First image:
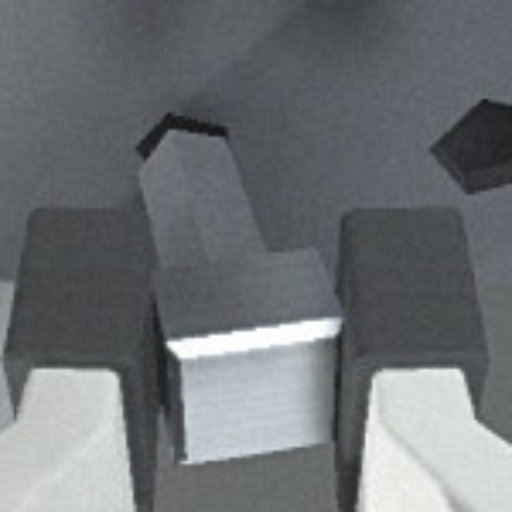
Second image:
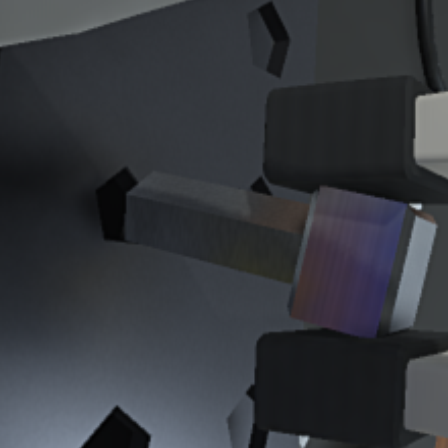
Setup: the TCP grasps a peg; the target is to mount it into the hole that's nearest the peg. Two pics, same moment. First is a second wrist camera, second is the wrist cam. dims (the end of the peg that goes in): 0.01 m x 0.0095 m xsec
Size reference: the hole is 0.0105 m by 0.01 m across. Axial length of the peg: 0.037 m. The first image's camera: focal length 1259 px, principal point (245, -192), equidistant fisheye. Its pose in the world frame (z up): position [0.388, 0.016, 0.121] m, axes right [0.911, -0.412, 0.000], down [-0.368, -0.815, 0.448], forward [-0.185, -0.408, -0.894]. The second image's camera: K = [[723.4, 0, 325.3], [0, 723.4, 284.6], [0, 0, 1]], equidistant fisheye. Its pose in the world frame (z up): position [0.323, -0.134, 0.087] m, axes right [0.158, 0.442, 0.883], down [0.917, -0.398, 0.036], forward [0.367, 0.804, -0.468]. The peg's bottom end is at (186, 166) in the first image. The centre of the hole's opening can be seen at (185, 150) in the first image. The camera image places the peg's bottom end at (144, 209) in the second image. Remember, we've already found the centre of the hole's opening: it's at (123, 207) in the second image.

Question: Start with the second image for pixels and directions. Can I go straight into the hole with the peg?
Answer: Not yet. Tilt the peg's tail end 12.8° up in the image and 7.8° toward the camera, pivoting on its tip. Shift the peg 1 mm toward the camera. Then guide it straight in.
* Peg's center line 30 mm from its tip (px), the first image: (243, 349)
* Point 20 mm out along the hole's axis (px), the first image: (177, 285)
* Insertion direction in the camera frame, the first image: [0.00, -0.45, 0.89]
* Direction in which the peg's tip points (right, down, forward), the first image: [-0.20, -0.29, 0.93]
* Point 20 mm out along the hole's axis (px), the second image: (245, 203)
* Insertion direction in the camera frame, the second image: [-0.88, -0.04, 0.47]
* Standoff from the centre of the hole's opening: 3 mm
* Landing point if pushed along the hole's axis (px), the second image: (126, 210)
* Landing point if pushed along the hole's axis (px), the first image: (187, 146)
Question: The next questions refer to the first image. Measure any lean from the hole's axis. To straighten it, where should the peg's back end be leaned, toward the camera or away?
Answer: It should be leaned away from the camera.
